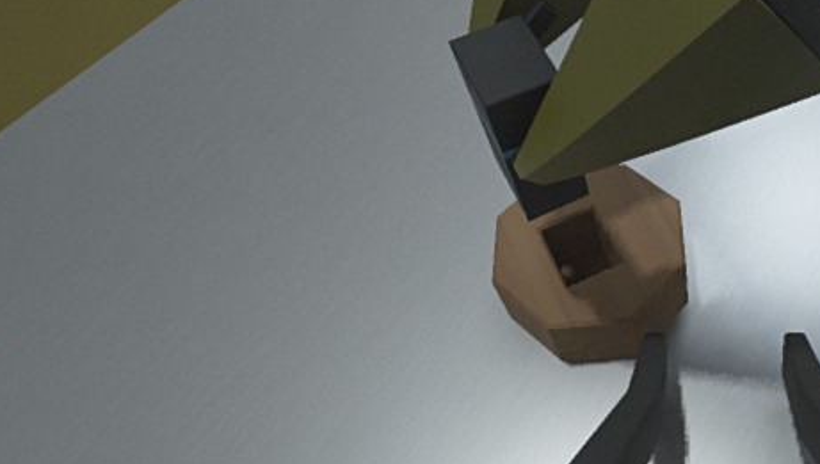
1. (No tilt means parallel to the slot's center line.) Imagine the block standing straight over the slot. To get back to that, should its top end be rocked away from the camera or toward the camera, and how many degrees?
Away from the camera, 2 degrees.
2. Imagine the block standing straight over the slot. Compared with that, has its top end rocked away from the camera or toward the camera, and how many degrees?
Toward the camera, 2 degrees.
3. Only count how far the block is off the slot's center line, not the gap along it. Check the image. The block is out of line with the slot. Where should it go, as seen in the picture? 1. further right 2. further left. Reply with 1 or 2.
1
